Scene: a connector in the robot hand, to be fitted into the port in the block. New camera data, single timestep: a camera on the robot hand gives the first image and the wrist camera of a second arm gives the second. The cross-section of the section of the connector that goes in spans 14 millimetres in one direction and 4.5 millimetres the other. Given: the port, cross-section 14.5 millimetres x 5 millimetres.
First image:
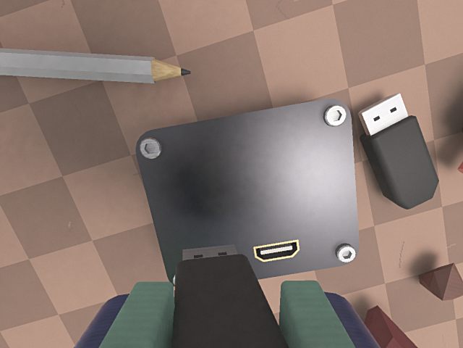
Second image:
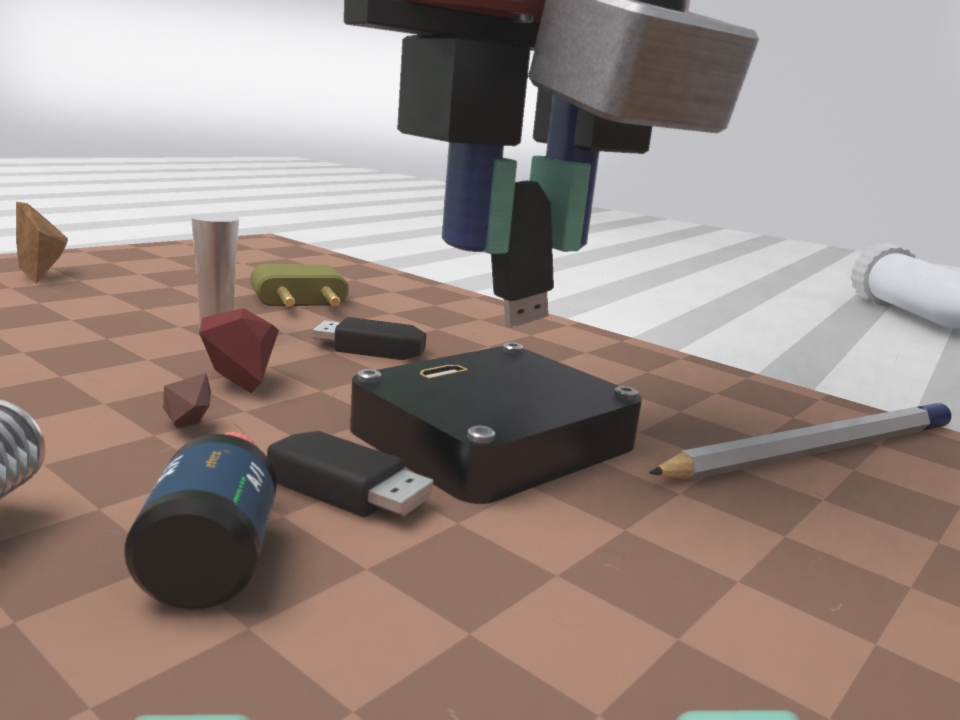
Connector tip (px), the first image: (208, 253)
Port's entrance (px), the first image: (276, 251)
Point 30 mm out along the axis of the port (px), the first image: (303, 319)
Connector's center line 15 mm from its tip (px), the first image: (216, 292)
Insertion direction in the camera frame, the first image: [-0.02, -0.21, 0.98]
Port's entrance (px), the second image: (442, 370)
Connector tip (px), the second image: (525, 320)
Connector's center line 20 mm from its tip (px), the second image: (521, 256)
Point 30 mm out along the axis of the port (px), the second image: (450, 273)
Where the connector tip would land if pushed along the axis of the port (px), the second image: (519, 372)
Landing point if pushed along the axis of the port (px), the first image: (212, 228)

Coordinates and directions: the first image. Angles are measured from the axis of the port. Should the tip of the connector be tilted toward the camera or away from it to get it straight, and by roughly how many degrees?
Away from the camera, 3°

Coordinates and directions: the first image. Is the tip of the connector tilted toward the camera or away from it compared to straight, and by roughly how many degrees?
Toward the camera, 3°

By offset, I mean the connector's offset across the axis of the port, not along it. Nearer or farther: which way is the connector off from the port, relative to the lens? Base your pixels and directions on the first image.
Nearer

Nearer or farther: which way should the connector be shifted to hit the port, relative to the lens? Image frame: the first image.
Farther

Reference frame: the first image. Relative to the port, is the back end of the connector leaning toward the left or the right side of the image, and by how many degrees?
Toward the right side, 10 degrees

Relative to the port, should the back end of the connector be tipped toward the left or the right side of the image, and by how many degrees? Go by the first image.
Toward the left side, 10 degrees

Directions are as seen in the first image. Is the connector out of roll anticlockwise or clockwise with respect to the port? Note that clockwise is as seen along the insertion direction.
Clockwise

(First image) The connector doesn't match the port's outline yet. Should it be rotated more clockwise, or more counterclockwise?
It should be rotated more counterclockwise.

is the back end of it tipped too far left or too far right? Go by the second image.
left

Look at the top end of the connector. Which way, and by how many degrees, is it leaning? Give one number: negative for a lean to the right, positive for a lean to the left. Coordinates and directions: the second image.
+9°
